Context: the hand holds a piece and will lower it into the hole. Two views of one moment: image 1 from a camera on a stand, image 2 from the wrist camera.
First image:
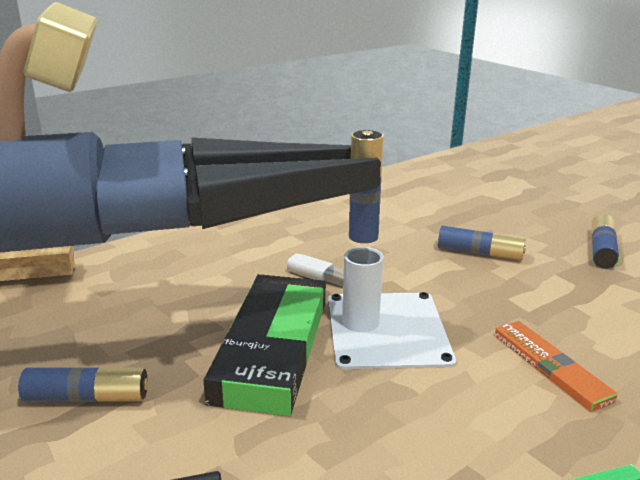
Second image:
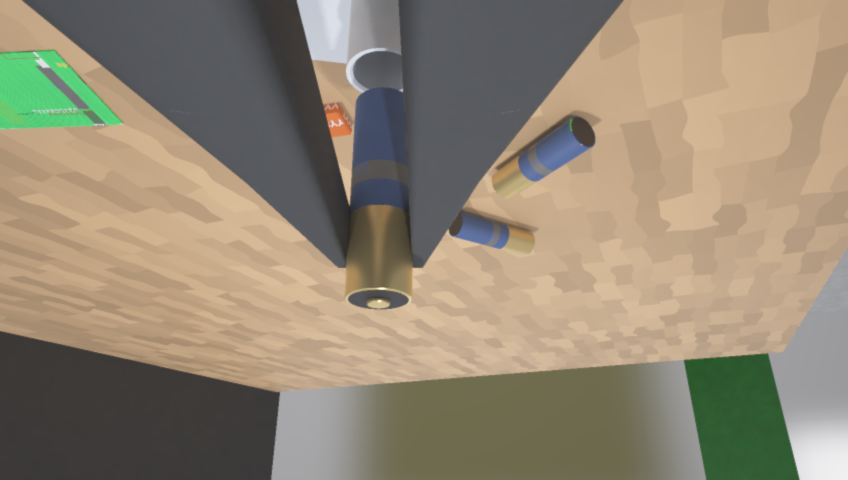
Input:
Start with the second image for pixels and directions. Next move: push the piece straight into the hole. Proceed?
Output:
Yes. It's lined up and straight, so guide it straight in.
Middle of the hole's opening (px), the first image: [363, 256]
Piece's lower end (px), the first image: [363, 237]
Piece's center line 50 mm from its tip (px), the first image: [366, 159]
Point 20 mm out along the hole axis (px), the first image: [365, 226]
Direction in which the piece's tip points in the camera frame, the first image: [0.00, 0.89, 0.45]
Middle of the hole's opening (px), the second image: [383, 74]
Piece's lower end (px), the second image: [384, 105]
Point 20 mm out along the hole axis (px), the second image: [381, 125]
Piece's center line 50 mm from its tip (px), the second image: [380, 249]
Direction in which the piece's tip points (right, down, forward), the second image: [0.00, -0.91, 0.41]
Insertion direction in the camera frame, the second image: [0.00, -0.91, 0.40]
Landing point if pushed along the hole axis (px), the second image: [385, 73]
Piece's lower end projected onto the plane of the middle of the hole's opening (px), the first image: [362, 255]
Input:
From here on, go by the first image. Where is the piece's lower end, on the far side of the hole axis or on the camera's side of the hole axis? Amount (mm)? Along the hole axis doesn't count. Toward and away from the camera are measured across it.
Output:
Far side, 0.5 mm
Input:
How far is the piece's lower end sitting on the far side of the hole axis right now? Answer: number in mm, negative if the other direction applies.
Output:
0.5
